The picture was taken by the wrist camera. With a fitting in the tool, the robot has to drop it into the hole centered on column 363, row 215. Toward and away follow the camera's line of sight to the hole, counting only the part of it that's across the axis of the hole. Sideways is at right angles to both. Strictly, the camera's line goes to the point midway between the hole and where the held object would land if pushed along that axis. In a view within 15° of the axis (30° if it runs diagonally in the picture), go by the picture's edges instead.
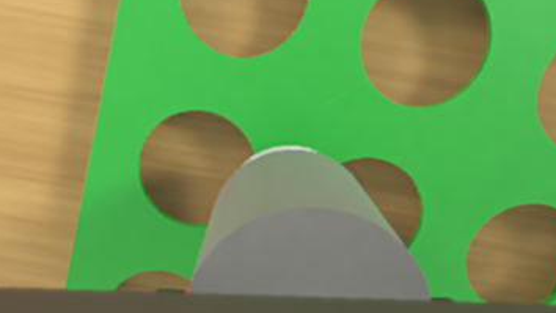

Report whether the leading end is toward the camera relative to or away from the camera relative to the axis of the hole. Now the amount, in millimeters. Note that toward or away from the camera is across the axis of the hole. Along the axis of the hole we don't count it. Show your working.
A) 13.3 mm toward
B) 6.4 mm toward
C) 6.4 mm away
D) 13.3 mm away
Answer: Leading end at (287, 208), hole at (363, 215)
Gap along the axis ≈ 14.1 mm
Pushed straight in, it lands at (284, 192)
Its miss has a component of 48.9 px toward the camera
Scale that way ≈ 3.67 px/mm
Offset = 48.9 / 3.67 = 13.3 mm
So: A
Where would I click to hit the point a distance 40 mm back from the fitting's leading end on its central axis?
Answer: (299, 278)
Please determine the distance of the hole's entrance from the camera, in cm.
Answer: 15.7 cm
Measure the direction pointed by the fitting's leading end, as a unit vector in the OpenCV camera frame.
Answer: [0.03, -0.33, 0.94]
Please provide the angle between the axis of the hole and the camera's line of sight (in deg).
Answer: 20°
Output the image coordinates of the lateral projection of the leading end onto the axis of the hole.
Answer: (373, 233)
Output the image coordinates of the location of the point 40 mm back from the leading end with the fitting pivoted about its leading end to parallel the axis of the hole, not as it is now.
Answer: (298, 275)
